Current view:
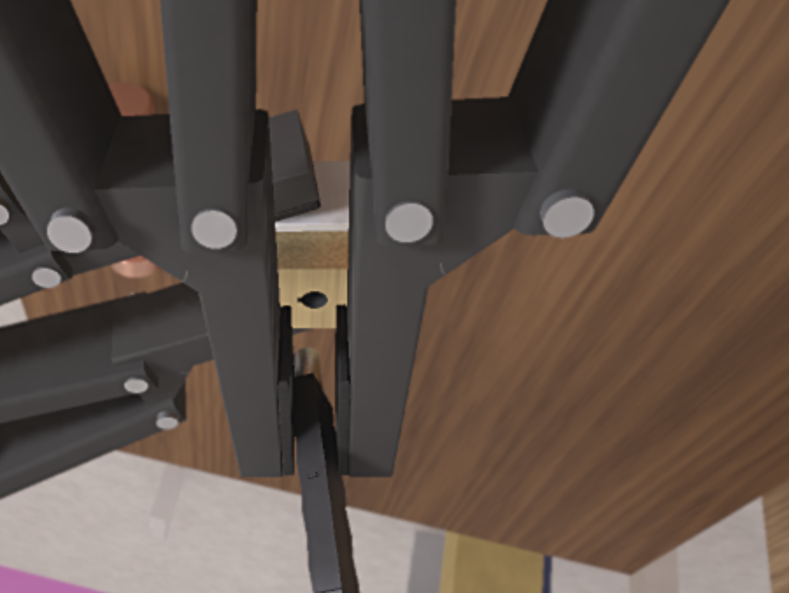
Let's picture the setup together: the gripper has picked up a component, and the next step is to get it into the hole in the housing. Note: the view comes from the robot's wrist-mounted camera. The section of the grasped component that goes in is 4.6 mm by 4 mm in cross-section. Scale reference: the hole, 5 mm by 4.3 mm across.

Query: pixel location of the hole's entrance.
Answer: (314, 300)

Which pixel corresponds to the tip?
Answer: (305, 354)

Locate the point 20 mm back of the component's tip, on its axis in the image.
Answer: (320, 467)

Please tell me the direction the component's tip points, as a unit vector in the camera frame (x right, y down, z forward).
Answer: [-0.05, -0.81, 0.58]

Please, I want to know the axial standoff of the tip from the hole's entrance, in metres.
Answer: 0.0112

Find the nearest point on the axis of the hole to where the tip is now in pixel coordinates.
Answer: (314, 354)

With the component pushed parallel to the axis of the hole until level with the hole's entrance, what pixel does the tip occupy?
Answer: (306, 300)

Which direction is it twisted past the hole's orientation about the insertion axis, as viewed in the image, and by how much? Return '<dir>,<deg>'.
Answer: counterclockwise,19

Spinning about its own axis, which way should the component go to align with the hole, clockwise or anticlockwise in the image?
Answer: It should go clockwise.
